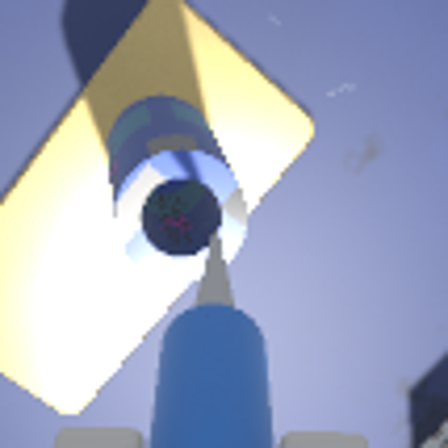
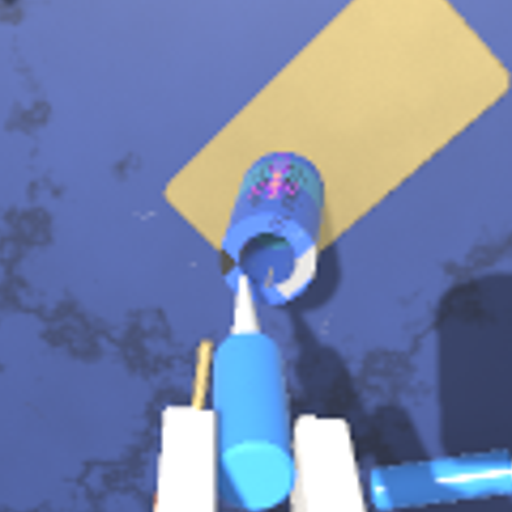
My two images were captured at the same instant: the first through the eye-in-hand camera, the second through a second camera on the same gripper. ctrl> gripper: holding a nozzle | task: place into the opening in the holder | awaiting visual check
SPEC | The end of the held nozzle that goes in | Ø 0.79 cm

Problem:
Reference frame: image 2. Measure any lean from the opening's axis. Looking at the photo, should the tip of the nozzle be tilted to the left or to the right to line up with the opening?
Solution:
To the right.

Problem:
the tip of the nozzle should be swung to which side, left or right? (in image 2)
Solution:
right

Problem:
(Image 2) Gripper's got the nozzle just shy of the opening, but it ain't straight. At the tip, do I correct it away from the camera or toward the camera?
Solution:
Toward

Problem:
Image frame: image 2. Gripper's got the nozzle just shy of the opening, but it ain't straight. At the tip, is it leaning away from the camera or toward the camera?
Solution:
Away
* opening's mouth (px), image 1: [181, 218]
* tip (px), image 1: [215, 237]
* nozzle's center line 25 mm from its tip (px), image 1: [214, 294]
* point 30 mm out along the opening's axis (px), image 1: [199, 275]
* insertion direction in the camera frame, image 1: [-0.10, -0.50, 0.86]
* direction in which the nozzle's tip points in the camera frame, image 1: [0.02, -0.53, 0.85]
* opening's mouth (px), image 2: [267, 260]
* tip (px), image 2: [243, 277]
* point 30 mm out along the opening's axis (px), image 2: [255, 312]
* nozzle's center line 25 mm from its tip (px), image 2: [245, 321]
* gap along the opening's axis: 11.8 mm
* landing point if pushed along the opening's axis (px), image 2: [248, 258]
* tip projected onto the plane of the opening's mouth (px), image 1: [208, 217]
